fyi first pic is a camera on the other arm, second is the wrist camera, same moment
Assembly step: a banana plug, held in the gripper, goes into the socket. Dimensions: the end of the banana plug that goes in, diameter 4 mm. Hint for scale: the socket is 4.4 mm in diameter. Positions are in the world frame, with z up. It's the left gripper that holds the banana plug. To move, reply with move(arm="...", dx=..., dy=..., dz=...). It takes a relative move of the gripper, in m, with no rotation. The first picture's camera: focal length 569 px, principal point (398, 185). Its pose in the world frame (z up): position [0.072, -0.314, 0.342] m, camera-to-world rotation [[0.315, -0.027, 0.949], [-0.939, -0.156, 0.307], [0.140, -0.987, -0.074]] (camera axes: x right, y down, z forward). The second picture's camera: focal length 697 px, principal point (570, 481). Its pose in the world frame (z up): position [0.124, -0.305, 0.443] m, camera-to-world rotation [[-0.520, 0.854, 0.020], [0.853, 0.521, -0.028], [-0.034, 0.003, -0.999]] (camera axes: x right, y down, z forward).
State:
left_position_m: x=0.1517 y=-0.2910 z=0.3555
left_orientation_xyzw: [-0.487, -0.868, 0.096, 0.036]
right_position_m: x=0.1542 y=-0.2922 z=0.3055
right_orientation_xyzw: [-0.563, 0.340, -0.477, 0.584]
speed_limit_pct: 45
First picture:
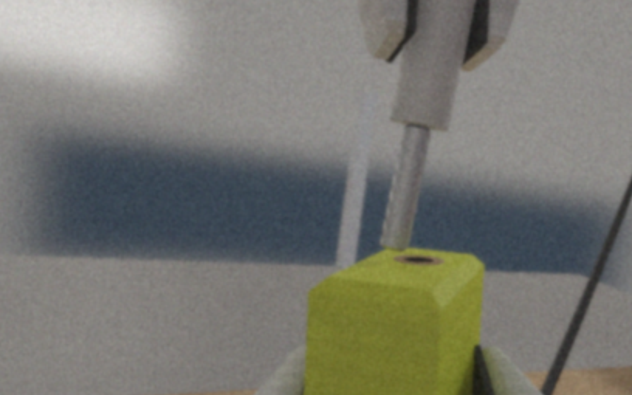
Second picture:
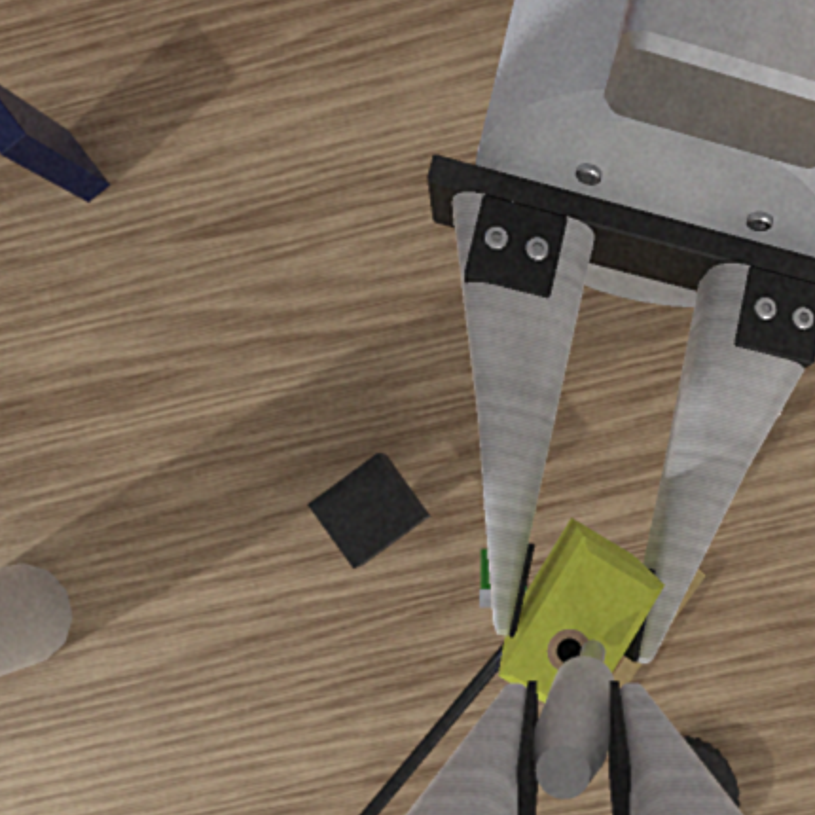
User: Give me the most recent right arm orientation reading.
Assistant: [-0.563, 0.340, -0.477, 0.584]
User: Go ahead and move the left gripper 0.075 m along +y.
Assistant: move(arm="left", dx=0.0000, dy=0.0750, dz=0.0000)
